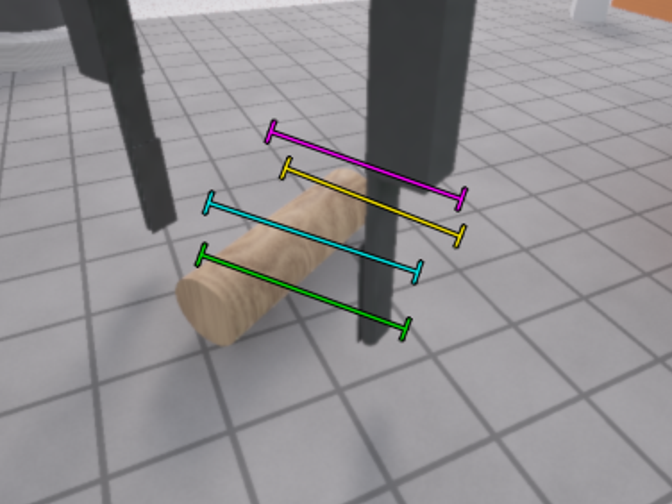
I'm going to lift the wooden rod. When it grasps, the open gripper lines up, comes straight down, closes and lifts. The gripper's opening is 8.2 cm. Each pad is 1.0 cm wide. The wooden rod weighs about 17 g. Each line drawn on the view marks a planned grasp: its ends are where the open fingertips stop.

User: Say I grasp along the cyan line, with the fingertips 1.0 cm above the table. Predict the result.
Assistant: It's held firmly, and lifts cleanly.
